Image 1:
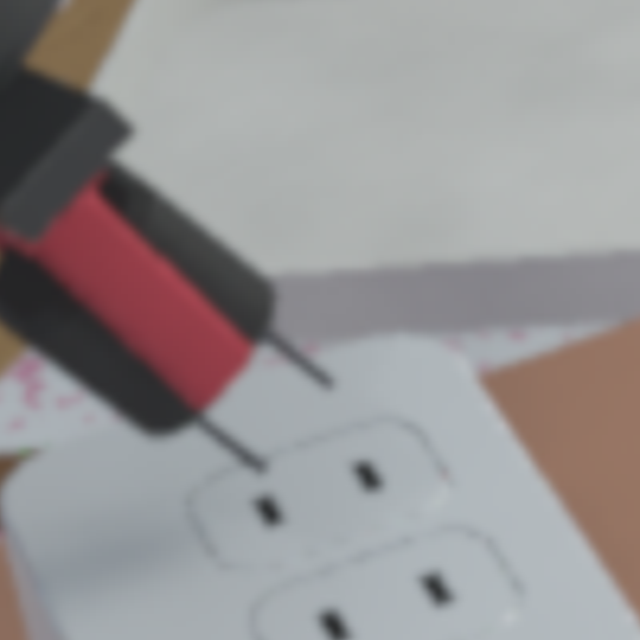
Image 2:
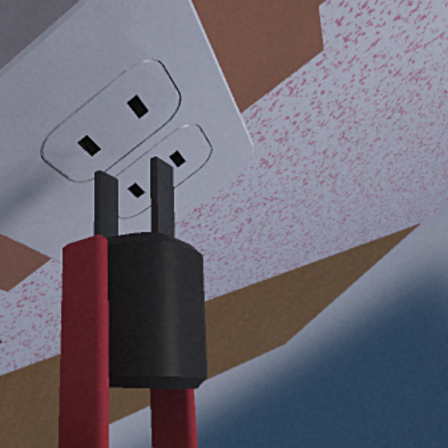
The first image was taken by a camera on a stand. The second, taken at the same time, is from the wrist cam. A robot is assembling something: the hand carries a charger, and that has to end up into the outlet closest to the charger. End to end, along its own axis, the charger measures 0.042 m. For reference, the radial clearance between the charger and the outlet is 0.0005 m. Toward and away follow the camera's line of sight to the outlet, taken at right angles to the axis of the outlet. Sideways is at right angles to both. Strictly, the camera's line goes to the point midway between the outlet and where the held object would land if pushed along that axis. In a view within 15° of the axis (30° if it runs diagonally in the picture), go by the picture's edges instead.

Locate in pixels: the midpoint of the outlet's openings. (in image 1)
[318, 493]

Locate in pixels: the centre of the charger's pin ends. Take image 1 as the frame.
[290, 421]

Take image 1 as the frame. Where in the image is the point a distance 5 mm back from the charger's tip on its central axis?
[263, 400]

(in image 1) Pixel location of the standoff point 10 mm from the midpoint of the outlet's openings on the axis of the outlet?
[304, 425]

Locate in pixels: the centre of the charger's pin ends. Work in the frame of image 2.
[133, 167]

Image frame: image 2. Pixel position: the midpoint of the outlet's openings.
[113, 126]

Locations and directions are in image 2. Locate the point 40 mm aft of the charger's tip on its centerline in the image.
[134, 377]

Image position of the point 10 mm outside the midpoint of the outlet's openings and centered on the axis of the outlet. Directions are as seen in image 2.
[138, 160]

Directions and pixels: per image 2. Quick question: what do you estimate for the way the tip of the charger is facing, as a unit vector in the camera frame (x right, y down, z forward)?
[0.02, -0.97, 0.26]

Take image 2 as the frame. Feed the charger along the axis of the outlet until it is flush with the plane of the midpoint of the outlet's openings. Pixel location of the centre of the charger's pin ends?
[106, 130]

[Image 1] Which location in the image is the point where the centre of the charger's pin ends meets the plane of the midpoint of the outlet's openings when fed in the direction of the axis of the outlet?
[305, 496]

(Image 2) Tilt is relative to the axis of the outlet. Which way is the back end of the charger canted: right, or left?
It's canted left.

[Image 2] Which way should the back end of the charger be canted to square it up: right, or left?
It should be canted right.

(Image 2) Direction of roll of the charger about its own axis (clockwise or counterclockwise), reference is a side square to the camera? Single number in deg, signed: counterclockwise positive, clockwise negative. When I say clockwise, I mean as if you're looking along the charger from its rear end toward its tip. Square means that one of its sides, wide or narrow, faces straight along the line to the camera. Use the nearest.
+31.8

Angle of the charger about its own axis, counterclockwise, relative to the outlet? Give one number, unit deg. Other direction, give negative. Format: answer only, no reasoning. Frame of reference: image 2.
+12.0

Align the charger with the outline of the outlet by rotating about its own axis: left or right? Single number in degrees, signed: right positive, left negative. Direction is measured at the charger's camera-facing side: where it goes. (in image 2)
+12.0

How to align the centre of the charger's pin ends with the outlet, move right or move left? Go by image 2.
Right

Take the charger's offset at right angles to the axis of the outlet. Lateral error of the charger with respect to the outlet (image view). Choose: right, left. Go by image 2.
Left

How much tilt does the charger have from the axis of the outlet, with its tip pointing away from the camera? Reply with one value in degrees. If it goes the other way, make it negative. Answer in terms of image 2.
-4.8

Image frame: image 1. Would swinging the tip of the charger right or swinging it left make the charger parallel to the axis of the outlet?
Left
